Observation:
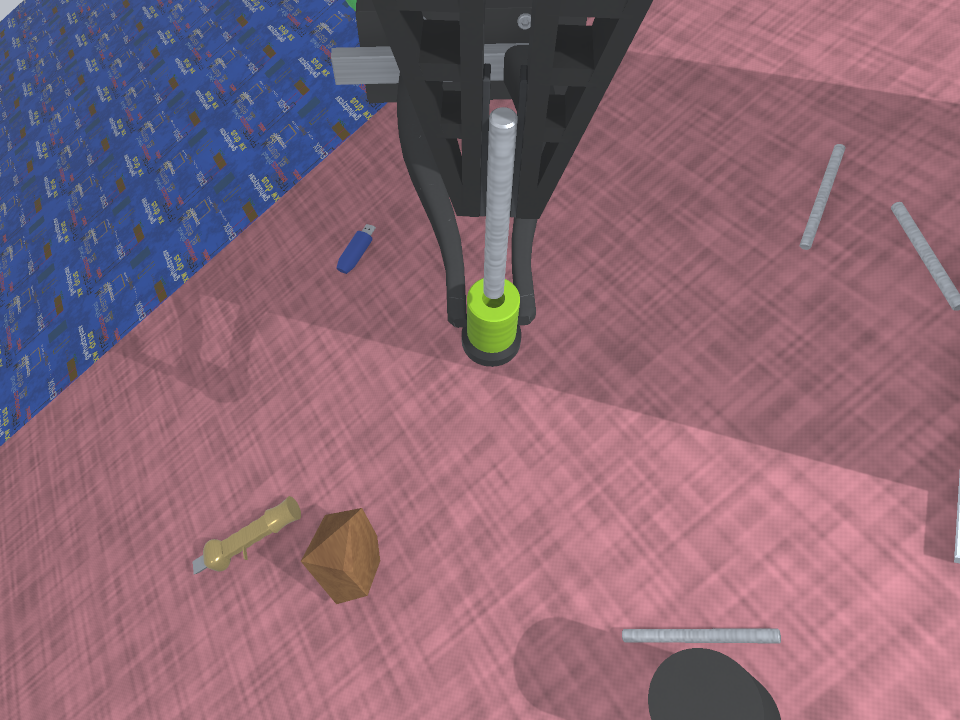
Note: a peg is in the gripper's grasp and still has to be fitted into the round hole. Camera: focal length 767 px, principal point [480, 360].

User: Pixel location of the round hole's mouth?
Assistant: [493, 298]
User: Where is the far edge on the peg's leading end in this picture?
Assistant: [493, 283]
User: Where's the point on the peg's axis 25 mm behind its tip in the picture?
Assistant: [497, 226]
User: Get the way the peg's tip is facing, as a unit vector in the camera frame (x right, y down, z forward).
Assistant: [-0.01, 0.44, 0.90]
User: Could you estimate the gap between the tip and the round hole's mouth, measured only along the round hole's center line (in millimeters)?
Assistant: 10.6
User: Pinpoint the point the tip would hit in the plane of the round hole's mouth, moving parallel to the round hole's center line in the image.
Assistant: [492, 313]
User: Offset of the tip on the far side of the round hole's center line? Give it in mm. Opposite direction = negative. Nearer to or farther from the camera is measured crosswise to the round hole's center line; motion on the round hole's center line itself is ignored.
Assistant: -4.5
